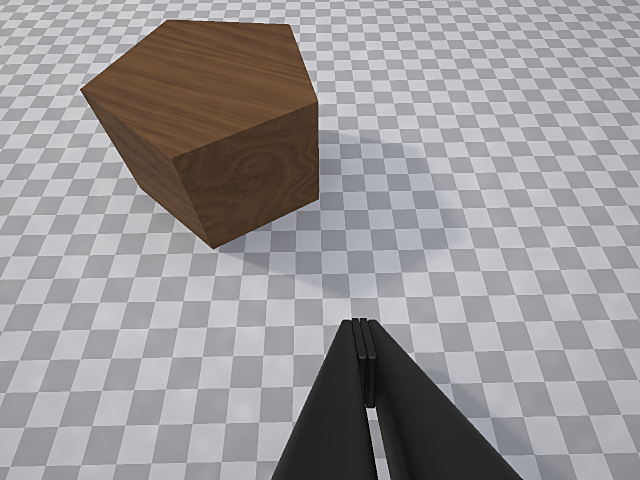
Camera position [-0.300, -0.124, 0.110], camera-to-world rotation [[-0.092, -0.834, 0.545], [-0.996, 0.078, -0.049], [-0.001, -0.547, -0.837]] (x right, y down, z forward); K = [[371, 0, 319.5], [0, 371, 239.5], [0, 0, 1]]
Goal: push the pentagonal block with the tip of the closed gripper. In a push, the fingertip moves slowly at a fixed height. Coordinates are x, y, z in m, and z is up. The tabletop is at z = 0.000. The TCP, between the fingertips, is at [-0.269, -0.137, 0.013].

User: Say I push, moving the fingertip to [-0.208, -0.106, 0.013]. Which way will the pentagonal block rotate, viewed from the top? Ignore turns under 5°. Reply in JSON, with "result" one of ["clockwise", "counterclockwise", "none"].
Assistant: {"result": "none"}

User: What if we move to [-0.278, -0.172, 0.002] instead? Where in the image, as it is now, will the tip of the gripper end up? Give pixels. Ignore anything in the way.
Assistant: [479, 370]

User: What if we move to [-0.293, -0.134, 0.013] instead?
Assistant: [357, 442]
